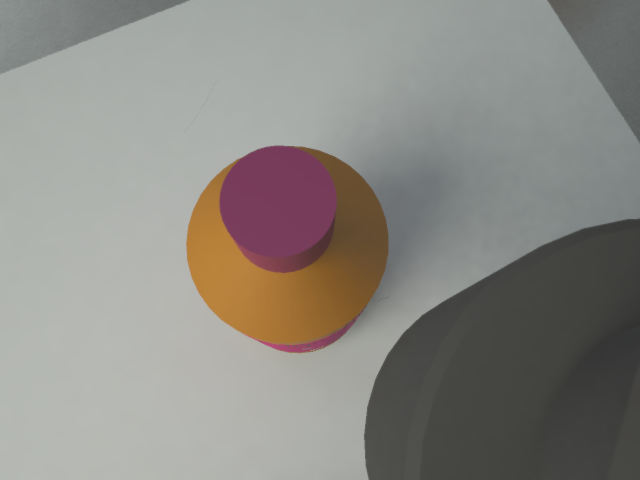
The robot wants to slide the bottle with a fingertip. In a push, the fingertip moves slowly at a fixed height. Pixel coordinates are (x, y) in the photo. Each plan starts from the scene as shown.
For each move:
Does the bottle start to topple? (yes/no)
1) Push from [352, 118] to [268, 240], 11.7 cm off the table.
yes
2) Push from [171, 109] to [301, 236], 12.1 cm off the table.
yes
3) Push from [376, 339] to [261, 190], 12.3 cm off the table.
yes
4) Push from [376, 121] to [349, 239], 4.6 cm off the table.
no
